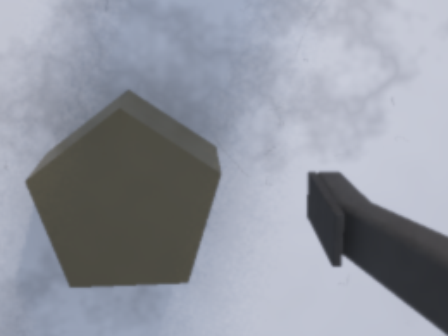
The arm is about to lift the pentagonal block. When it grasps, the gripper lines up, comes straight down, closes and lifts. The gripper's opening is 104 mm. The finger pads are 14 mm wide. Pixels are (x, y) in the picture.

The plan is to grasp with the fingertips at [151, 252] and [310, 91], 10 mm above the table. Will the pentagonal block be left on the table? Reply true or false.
true
